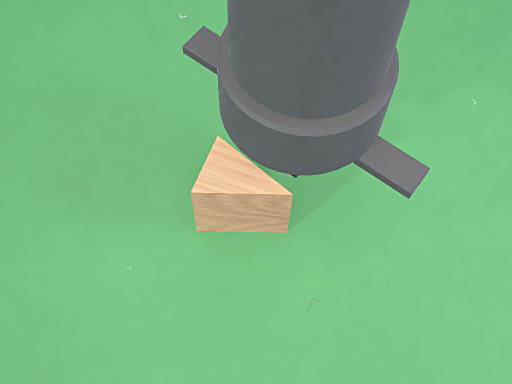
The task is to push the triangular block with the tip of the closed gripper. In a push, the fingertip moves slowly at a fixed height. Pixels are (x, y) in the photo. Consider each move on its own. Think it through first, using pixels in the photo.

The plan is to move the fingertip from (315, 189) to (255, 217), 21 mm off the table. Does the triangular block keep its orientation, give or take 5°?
Center of mass: (234, 194)
Looking along the push, its line passes 14 mm left of the center of mass.
Pushing on the left turns it clockwise.
Answer: No.

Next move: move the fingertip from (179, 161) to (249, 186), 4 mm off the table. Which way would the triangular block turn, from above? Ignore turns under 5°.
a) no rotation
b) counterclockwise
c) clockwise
Center of mass: (234, 194)
Looking along the push, its line passes 15 mm left of the center of mass.
Pushing on the left turns it clockwise.
Answer: c
